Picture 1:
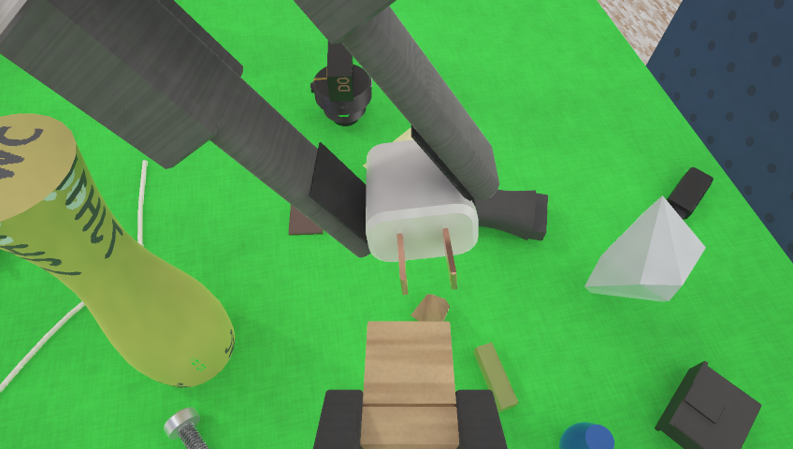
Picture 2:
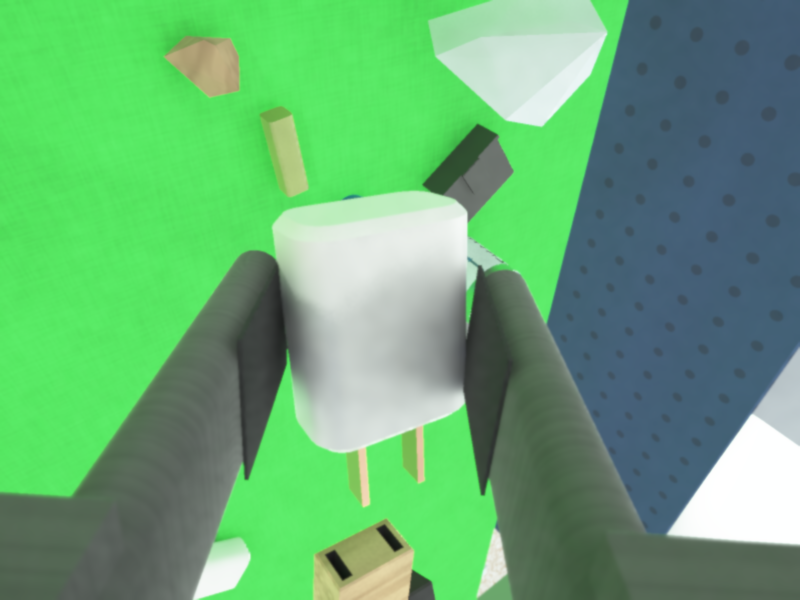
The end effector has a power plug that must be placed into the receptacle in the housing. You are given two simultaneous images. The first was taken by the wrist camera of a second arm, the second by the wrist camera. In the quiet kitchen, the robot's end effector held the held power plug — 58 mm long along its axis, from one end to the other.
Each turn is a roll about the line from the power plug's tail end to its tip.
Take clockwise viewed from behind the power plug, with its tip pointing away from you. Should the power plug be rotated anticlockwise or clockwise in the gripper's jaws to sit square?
Clockwise
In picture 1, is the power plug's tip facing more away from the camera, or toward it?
Toward
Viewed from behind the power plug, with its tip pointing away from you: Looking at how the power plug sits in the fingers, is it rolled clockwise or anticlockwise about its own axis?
Anticlockwise
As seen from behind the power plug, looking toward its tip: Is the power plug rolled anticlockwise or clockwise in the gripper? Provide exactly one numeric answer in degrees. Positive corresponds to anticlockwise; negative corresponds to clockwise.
30
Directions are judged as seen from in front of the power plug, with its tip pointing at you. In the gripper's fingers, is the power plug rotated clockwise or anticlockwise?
Clockwise
